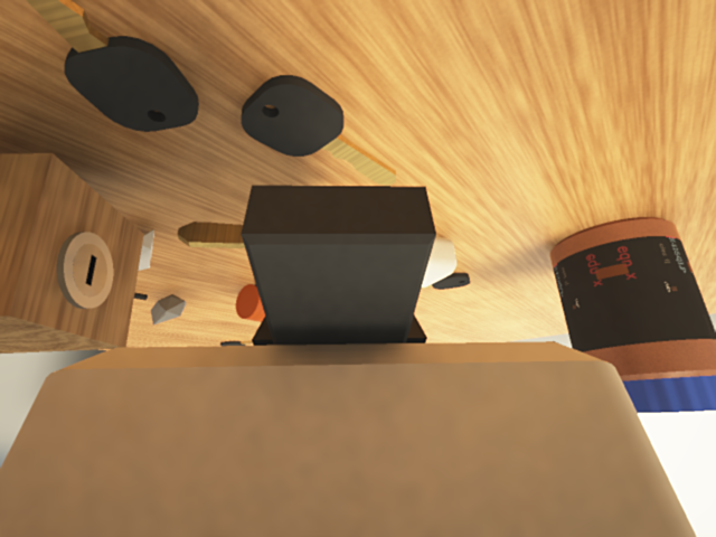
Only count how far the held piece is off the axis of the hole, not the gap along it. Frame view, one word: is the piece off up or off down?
up

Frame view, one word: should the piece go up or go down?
down

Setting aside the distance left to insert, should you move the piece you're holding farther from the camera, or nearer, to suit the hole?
Farther

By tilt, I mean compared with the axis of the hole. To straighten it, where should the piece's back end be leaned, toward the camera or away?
It should be leaned toward the camera.

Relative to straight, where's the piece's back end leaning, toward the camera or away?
It's leaning away from the camera.

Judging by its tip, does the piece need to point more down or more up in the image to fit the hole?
down
